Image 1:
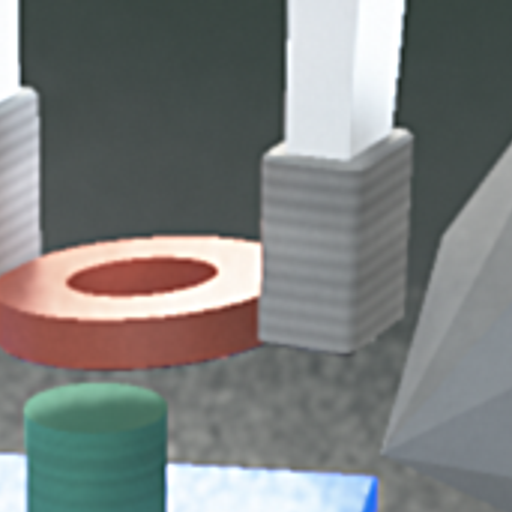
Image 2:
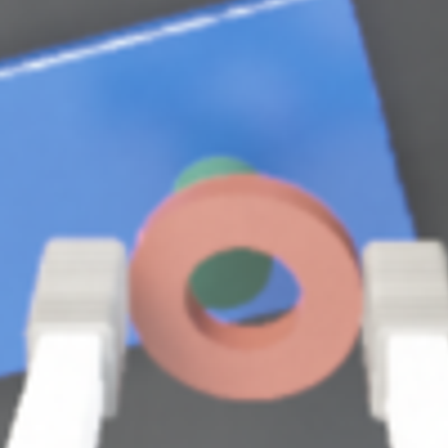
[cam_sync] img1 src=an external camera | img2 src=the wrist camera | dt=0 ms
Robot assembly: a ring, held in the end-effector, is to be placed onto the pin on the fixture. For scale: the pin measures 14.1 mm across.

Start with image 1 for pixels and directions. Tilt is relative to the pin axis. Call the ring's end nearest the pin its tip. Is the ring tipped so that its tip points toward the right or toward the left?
Its tip points toward the right.
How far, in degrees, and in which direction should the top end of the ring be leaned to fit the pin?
3° to the right
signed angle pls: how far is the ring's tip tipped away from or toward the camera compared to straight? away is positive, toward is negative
-3°
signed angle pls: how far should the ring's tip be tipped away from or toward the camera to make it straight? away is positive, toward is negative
+3°
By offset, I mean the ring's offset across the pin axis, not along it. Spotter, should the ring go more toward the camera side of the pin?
Yes
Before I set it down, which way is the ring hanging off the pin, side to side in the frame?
Right
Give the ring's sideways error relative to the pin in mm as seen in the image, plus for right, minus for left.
+5 mm
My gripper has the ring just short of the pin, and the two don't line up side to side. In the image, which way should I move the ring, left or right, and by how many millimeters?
Left, 5 mm
